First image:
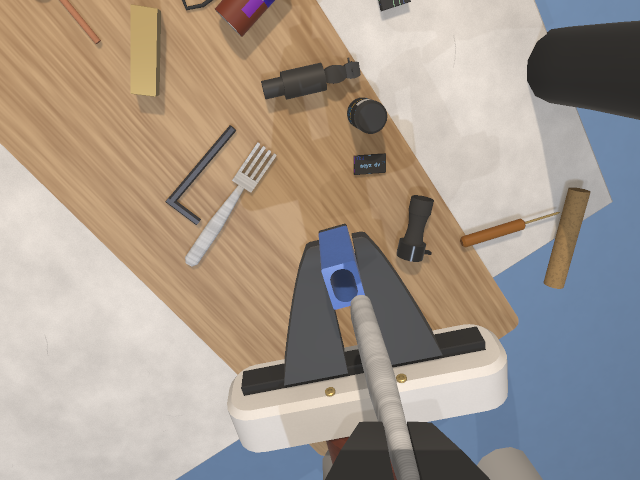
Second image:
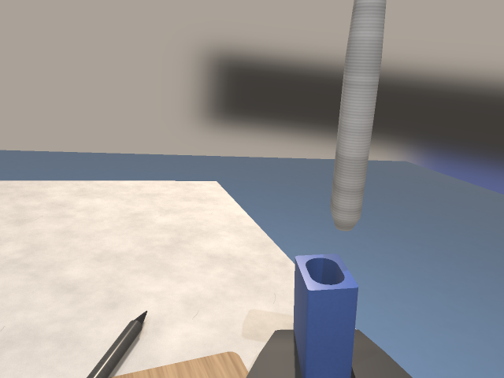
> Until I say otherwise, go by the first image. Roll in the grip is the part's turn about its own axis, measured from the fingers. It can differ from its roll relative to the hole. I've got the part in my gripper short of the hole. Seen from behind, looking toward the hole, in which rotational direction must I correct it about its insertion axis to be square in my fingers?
Clockwise
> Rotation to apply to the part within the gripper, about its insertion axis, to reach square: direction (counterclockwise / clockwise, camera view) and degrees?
clockwise, 4.5°
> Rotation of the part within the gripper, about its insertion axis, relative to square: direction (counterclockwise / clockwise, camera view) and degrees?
counterclockwise, 4.5°
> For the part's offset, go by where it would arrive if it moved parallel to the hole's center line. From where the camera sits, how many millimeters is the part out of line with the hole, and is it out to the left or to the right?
4.1 mm, to the right
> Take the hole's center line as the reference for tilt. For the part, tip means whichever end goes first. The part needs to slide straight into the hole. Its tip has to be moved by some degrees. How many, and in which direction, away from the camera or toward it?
2.1 degrees, away from the camera.
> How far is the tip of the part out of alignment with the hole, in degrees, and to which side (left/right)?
2.2 degrees, left
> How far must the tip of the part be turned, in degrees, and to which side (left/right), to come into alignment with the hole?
2.2 degrees, right
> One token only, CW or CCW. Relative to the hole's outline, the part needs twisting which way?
CCW
